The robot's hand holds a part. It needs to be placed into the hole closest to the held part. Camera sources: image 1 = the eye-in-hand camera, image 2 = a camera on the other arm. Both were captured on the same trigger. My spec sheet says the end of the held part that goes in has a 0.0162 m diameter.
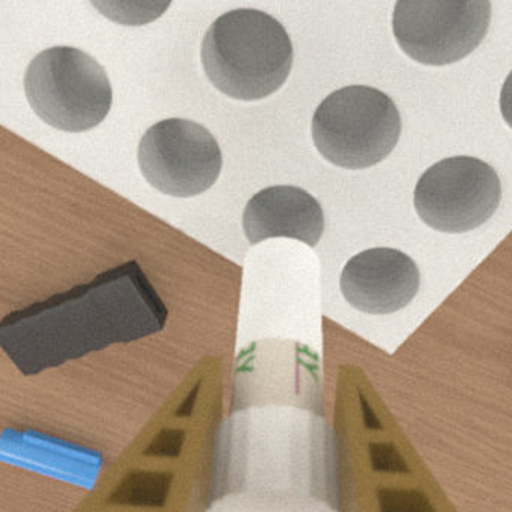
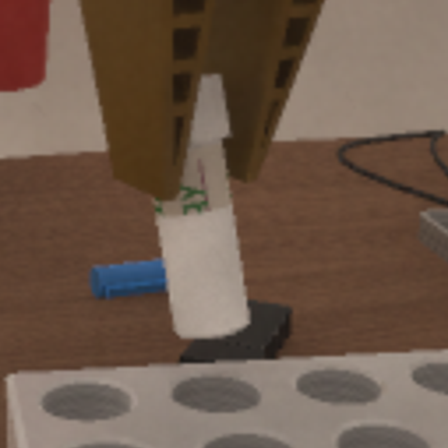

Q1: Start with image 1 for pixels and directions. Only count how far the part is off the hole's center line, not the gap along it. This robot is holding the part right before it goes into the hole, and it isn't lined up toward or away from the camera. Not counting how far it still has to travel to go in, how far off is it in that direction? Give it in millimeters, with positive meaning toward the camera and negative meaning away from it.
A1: -1.8 mm
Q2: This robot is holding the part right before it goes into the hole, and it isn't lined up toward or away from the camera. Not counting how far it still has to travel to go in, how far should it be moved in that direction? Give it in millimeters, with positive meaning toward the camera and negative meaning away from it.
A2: +1.8 mm
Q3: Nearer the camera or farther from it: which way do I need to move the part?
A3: Nearer the camera.
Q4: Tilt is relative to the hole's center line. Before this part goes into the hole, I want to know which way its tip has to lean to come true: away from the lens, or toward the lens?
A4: Away from the lens
